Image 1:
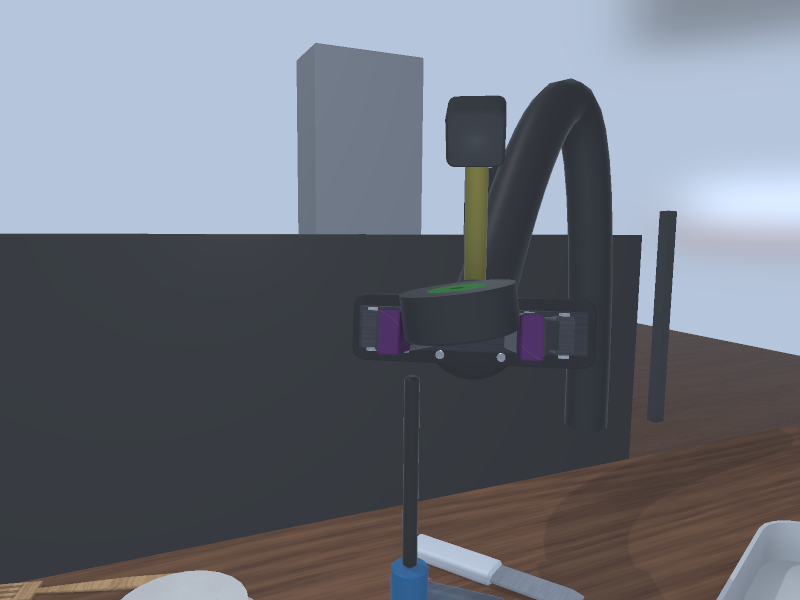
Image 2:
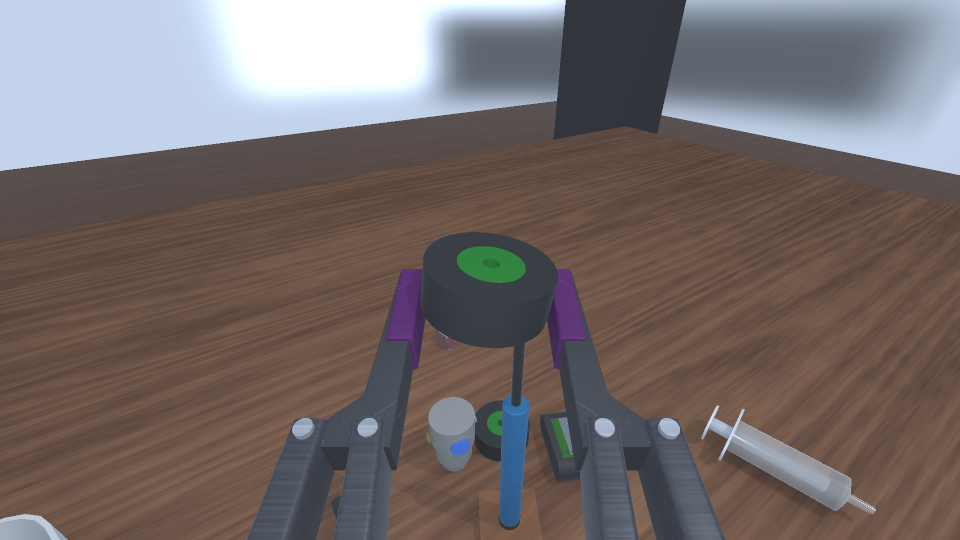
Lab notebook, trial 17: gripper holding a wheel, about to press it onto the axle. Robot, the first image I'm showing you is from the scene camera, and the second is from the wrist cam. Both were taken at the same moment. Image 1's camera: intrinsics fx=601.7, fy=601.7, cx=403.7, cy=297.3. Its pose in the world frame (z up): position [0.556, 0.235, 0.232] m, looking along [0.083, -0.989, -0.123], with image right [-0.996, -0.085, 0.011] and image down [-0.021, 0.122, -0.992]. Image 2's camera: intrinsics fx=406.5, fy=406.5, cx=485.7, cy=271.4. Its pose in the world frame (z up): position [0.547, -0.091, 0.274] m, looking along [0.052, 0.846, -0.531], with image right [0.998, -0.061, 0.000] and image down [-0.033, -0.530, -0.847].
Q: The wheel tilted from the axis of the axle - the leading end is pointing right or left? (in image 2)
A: Left
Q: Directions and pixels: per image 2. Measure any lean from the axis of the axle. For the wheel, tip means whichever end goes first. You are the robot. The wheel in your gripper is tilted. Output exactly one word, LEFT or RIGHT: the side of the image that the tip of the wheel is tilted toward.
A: LEFT
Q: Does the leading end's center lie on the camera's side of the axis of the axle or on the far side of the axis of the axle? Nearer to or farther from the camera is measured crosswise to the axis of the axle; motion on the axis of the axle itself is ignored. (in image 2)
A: Camera's side
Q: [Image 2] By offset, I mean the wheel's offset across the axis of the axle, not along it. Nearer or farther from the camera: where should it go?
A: farther
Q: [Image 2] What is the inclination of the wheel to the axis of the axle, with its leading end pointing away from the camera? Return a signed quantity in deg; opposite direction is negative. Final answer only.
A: -1
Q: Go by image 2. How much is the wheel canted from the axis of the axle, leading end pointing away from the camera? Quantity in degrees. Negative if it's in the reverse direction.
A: -1
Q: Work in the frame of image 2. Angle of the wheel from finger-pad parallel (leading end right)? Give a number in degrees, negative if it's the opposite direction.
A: -8
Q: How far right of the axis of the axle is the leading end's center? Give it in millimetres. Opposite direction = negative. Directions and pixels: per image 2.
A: -13.8
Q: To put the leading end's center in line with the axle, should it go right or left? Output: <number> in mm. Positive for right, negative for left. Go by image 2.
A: 13.8
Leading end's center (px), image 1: [462, 333]
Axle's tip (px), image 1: [412, 375]
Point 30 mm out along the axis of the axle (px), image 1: [413, 285]
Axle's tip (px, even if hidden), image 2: [522, 290]
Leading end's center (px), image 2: [484, 306]
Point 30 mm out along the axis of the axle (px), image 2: [526, 221]
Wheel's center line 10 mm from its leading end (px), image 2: [488, 281]
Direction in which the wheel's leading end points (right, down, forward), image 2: [-0.14, 0.84, 0.52]
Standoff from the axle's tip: 10.4 mm
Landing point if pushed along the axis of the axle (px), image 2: [484, 329]
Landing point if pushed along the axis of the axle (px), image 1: [461, 361]
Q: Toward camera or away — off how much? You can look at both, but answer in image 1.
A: 22.9 mm away from the camera.
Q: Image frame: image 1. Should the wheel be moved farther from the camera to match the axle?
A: No
